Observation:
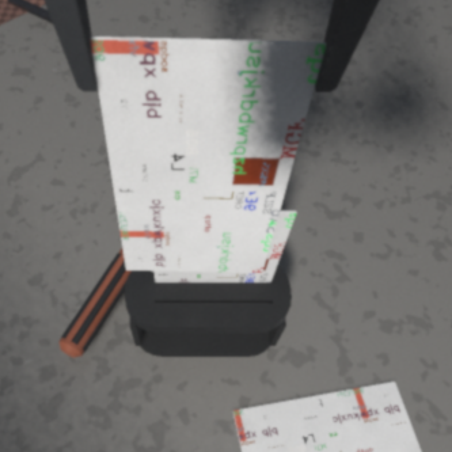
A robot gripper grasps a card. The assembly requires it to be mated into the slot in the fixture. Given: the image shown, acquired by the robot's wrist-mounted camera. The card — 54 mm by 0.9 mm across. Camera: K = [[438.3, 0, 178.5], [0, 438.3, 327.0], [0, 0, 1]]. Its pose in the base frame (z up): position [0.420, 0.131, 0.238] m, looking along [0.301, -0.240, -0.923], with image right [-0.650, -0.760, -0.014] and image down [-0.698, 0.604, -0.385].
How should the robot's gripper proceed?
Swing the card's upper end 8° toward the camera, pivoting on its leading end. Shift the card 9 mm right and 1 mm away from the camera. Then slide it straight in.
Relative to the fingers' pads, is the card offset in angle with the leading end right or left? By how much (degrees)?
left, 1°
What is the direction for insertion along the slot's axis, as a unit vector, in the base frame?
[0.00, 0.00, -1.00]
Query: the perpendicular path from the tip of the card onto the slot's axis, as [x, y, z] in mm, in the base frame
[-5.8, -7.5, 0.0]
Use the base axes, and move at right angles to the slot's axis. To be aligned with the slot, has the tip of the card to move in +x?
no
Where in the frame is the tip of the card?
[194, 270]
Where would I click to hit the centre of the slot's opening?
[213, 301]
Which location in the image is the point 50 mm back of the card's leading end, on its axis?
[200, 168]
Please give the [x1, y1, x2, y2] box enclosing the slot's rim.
[156, 300, 270, 303]
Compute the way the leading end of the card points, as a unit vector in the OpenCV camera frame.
[-0.01, 0.51, 0.86]
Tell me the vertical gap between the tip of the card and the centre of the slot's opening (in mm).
29 mm
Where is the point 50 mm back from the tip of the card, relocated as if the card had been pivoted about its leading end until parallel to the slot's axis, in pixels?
[197, 185]
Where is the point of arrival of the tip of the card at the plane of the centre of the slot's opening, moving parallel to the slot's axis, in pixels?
[193, 302]
